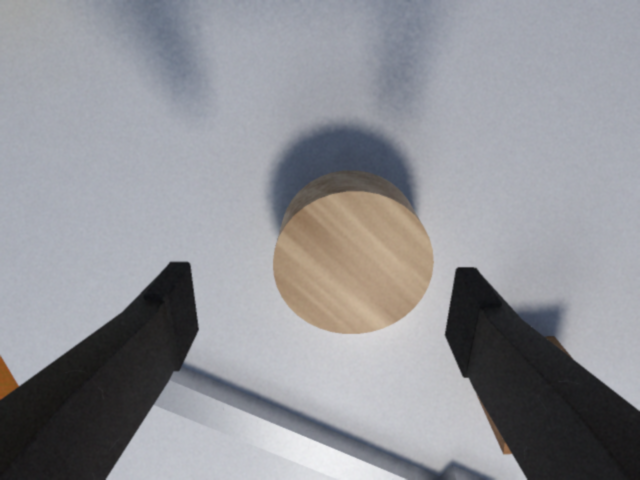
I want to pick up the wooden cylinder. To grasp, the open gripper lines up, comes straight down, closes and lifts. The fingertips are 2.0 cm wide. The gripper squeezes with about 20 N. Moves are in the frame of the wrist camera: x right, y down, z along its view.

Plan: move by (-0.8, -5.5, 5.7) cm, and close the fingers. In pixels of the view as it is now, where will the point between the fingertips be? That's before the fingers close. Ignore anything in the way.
(302, 149)

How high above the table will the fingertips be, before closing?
0.8 cm

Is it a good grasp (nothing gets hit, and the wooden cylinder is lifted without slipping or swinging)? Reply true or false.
false
